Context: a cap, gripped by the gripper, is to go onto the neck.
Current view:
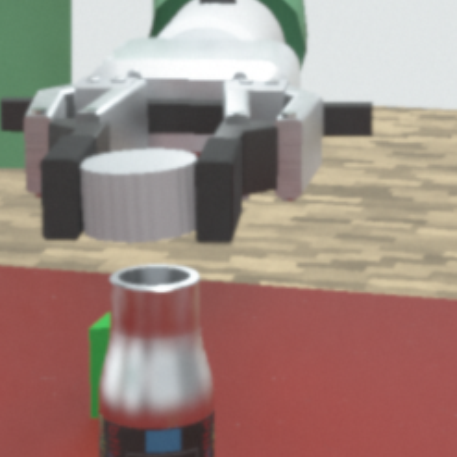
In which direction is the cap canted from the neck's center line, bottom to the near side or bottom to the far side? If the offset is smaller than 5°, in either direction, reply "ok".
ok
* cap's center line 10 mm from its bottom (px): (140, 191)
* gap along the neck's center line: 13.2 mm
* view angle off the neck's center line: 74.2°
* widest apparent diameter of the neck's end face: 86 px
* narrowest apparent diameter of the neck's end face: 23 px
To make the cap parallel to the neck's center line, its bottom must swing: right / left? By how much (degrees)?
2.9° left
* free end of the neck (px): (154, 276)
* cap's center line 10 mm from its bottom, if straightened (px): (142, 191)
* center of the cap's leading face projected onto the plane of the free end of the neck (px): (143, 276)
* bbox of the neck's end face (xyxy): [111, 264, 197, 288]
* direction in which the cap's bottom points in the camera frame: [0.04, 0.98, 0.21]
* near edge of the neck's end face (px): (155, 288)
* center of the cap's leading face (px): (142, 228)
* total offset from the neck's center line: 3.0 mm
